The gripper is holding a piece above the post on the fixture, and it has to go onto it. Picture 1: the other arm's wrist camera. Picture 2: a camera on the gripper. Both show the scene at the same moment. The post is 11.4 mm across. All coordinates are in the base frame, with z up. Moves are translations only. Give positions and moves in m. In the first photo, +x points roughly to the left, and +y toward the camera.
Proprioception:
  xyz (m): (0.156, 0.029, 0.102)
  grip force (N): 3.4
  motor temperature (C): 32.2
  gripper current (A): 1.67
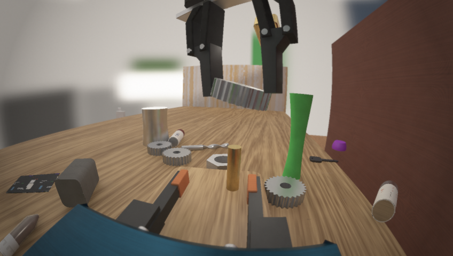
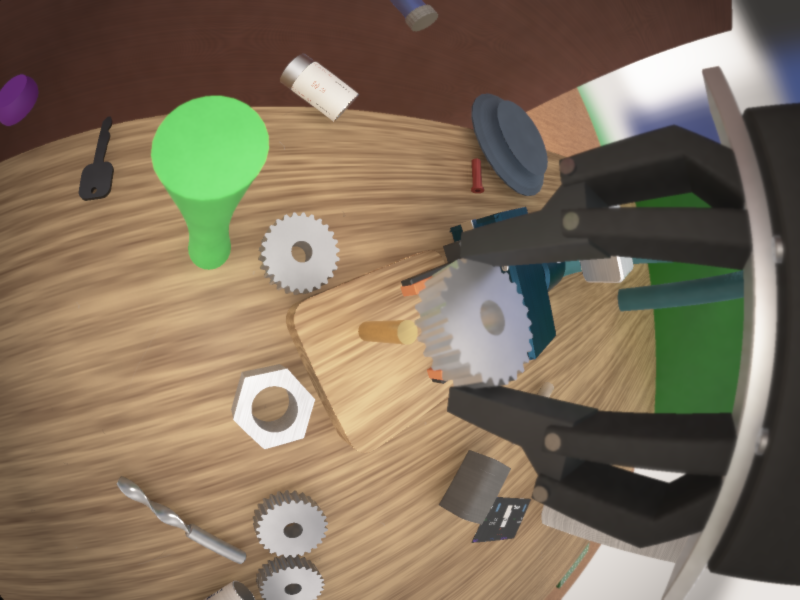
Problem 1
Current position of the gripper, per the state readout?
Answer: (0.156, 0.029, 0.102)
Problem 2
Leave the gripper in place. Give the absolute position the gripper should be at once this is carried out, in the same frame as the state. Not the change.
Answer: (0.156, 0.029, 0.102)
